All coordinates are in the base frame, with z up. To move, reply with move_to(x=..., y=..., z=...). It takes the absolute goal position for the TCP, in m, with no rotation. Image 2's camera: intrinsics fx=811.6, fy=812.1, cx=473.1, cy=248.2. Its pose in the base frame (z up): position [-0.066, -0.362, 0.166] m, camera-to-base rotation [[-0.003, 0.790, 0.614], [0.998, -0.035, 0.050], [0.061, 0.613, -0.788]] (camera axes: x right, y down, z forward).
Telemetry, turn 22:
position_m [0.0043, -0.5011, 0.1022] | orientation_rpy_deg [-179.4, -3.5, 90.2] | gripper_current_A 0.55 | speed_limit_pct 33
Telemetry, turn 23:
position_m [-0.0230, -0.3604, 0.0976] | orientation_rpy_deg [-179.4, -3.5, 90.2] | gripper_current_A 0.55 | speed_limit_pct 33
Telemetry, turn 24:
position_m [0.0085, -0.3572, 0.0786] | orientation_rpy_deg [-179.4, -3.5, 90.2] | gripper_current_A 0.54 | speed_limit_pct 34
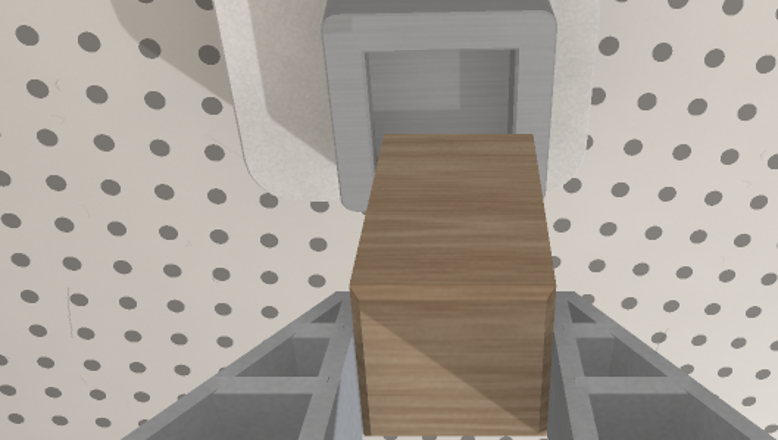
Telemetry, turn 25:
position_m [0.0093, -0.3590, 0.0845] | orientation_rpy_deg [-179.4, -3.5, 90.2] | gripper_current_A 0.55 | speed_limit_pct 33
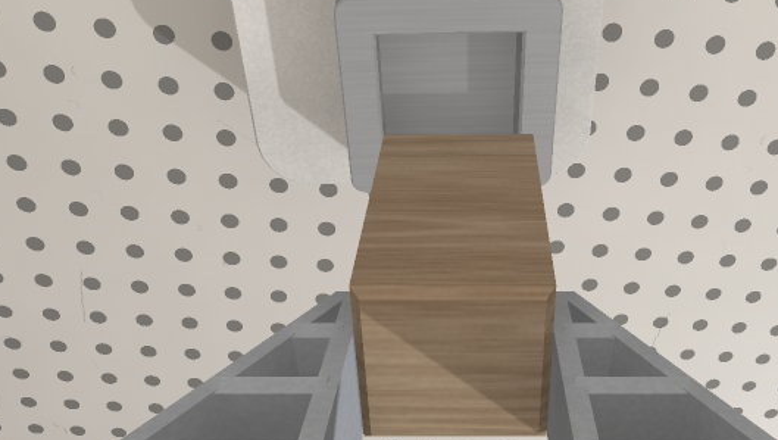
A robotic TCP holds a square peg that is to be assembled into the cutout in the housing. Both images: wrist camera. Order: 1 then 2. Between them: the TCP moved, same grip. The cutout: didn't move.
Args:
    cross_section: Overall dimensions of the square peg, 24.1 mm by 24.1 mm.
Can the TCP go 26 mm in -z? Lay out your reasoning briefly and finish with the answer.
Now at [0.0093, -0.3590, 0.0845]
Move by [0.0000, 0.0000, -0.0260]
x: 0.0093 + 0.0000 = 0.0093
y: -0.3590 + 0.0000 = -0.3590
z: 0.0845 - 0.0260 = 0.0585
Final answer: move_to(x=0.0093, y=-0.3590, z=0.0585)
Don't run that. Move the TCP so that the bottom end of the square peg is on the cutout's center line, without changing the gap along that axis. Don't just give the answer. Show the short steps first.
Now at [0.0093, -0.3590, 0.0845]
Move by [-0.0028, -0.0003, 0.0000]
x: 0.0093 - 0.0028 = 0.0065
y: -0.3590 - 0.0003 = -0.3593
z: 0.0845 + 0.0000 = 0.0845
Final answer: move_to(x=0.0065, y=-0.3593, z=0.0845)
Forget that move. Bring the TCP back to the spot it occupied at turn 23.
move_to(x=-0.0230, y=-0.3604, z=0.0976)
